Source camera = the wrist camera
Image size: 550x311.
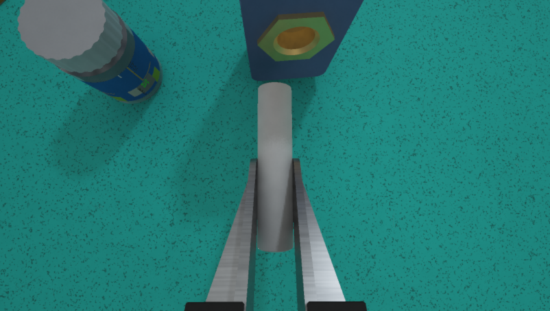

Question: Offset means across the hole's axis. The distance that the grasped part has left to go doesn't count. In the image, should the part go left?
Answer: No

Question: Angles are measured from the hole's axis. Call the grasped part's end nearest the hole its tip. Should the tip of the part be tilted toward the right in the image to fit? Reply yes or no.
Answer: no

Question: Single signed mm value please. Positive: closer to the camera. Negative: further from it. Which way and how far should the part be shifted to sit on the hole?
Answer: 11.7

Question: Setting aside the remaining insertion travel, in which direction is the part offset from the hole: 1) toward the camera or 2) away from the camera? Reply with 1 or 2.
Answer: 2
